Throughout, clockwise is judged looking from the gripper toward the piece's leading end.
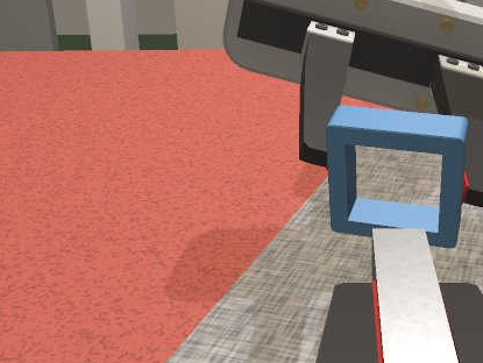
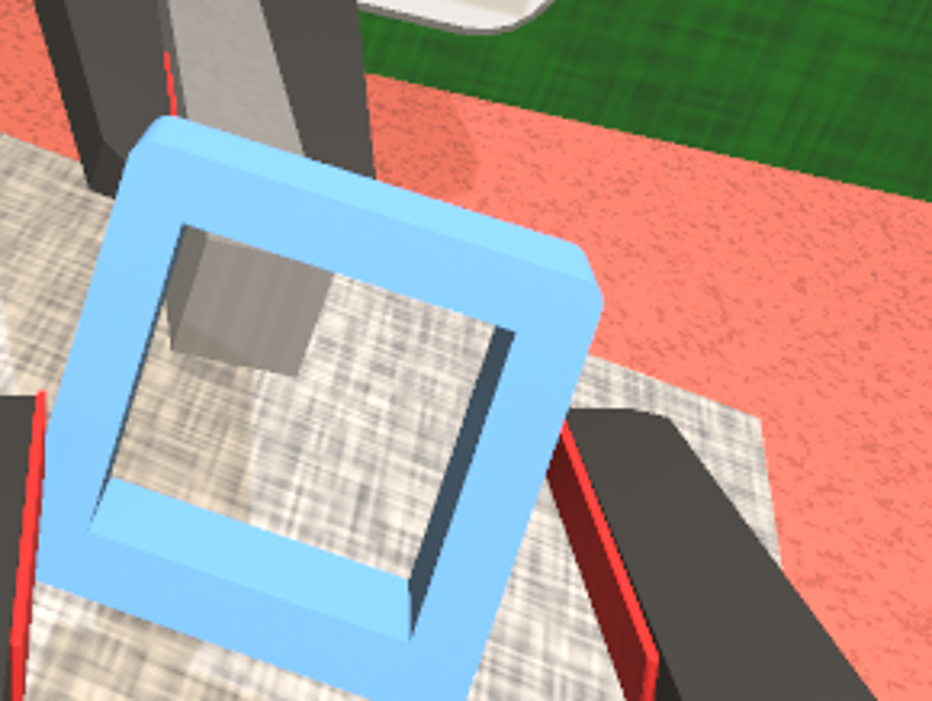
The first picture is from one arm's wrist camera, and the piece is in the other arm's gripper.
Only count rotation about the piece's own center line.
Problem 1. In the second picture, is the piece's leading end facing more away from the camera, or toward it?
away

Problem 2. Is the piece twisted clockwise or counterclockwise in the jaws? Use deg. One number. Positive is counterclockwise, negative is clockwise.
-15

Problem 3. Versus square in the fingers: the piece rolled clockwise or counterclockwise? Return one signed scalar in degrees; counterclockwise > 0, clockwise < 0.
-15
